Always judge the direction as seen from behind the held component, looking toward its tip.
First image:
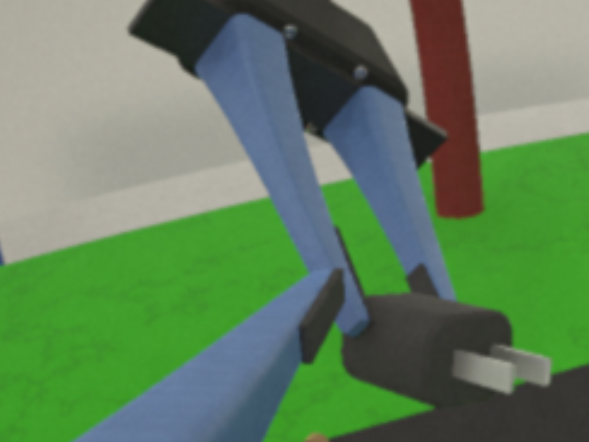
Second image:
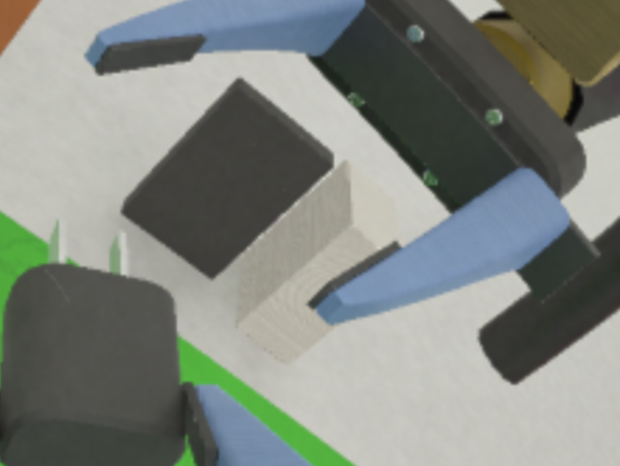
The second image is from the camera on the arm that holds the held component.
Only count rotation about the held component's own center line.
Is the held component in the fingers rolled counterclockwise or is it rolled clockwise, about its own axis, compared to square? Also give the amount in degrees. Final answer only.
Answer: Clockwise, 19°
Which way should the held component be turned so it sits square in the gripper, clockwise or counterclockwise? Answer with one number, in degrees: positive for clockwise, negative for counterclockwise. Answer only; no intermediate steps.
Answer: -19
